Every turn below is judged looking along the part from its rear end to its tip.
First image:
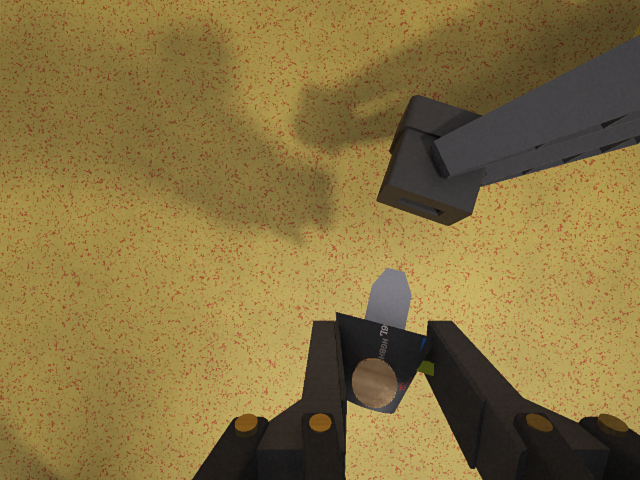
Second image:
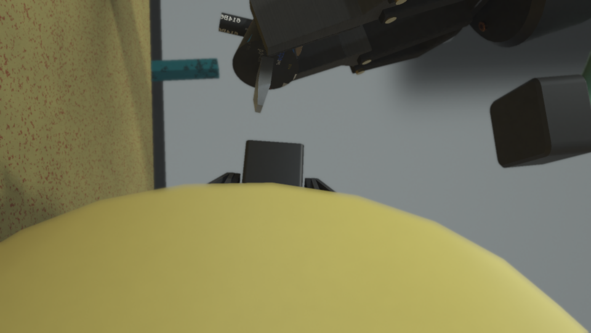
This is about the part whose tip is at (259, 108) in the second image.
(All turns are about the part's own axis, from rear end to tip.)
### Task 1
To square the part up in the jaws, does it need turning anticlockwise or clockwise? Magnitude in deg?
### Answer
Clockwise, 8°
